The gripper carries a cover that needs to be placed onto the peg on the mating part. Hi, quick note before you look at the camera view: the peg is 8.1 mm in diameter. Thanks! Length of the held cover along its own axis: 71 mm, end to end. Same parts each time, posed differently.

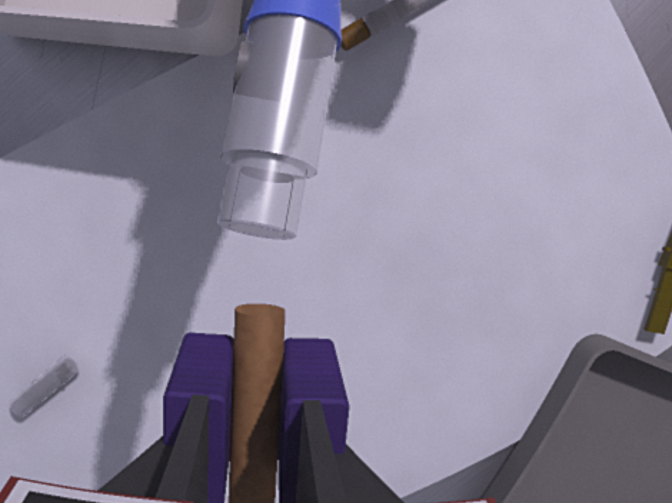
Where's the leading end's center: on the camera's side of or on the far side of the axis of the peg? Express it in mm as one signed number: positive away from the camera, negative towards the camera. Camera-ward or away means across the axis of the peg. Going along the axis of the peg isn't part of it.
-2
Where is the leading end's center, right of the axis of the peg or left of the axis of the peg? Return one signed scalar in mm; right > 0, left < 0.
-1
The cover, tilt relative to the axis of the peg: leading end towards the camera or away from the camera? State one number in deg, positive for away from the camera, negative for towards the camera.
-17
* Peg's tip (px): (260, 309)

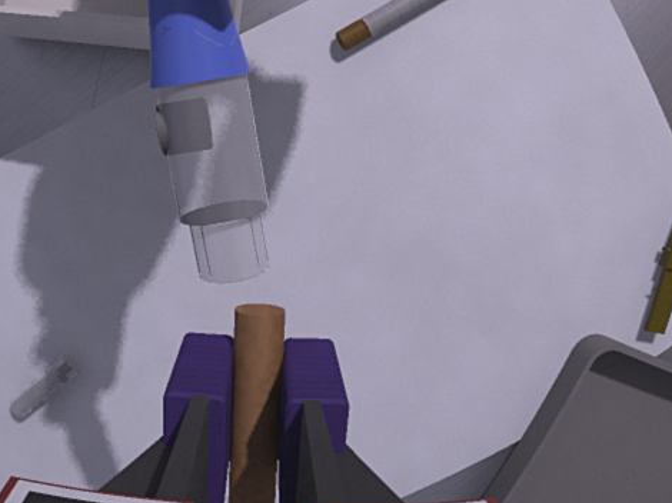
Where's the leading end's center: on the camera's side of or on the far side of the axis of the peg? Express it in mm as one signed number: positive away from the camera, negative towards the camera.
11
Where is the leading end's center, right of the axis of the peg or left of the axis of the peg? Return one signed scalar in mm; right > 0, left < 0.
-5
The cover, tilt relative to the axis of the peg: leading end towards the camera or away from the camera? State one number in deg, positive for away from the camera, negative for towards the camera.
8
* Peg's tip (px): (260, 309)

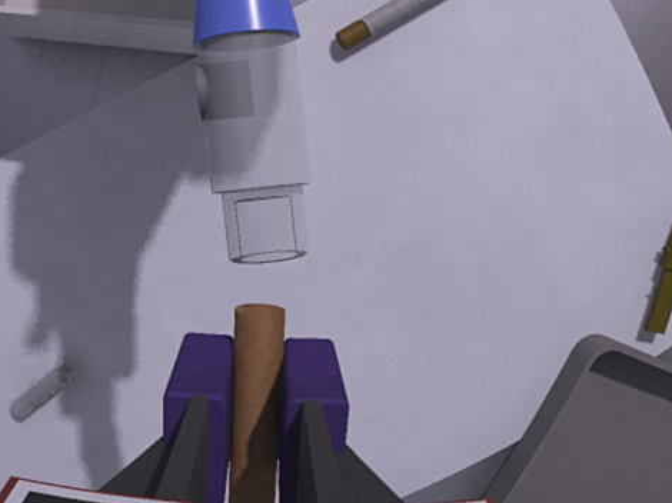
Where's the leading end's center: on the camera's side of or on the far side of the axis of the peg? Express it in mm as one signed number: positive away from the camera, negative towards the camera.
-2
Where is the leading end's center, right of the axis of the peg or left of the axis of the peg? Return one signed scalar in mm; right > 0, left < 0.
1
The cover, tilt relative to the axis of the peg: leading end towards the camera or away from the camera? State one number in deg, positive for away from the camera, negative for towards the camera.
-2
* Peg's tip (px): (260, 309)

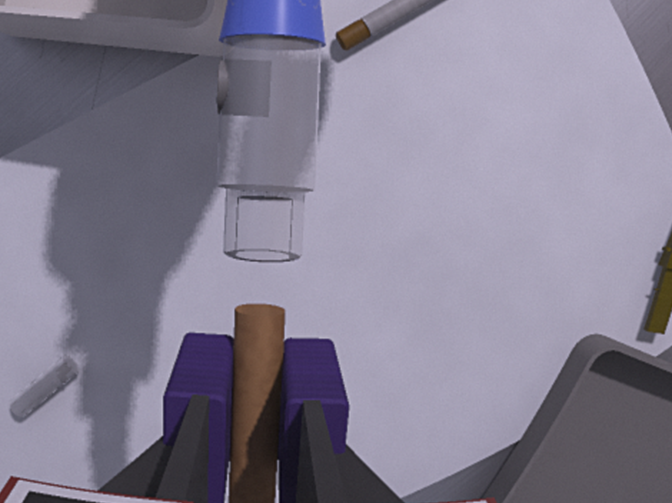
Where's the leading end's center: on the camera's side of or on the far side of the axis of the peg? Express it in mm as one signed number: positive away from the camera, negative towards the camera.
0
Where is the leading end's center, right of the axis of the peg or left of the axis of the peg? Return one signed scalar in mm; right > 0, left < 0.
0
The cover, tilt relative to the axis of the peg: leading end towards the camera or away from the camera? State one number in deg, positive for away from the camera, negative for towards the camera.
0
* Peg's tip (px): (260, 309)

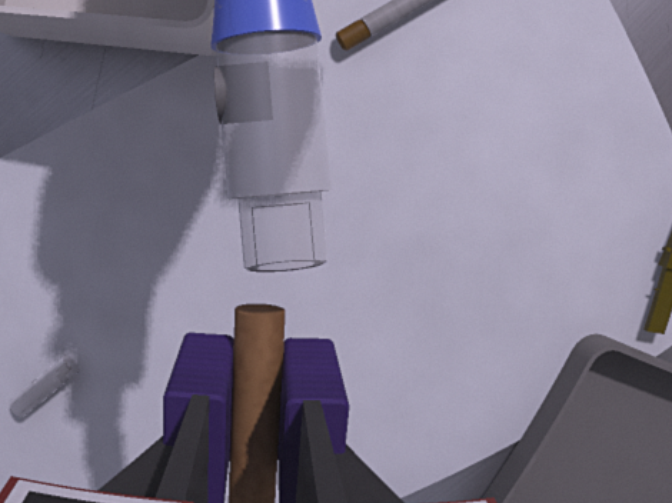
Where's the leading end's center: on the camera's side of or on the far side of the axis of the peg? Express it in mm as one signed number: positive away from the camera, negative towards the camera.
-6
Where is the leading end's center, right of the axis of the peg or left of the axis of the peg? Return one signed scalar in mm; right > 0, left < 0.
4
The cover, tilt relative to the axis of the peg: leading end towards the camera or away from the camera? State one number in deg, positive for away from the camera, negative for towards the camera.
-3
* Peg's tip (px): (260, 309)

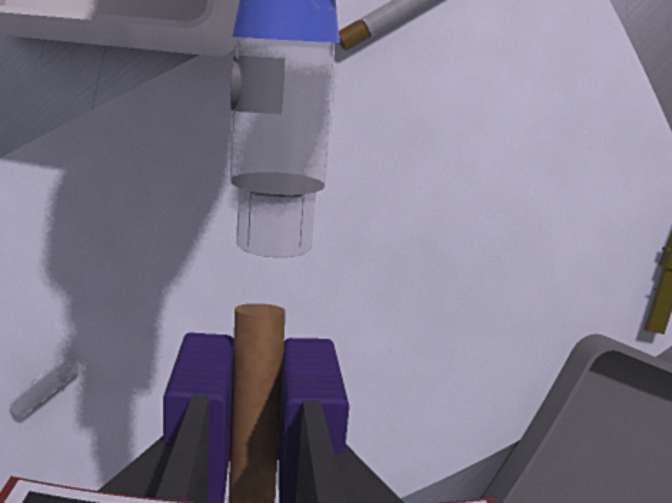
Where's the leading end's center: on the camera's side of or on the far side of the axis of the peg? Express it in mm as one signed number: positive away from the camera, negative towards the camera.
5
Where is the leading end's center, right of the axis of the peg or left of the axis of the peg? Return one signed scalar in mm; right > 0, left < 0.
2
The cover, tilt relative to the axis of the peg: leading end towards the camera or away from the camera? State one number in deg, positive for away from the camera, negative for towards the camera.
10
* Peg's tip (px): (260, 309)
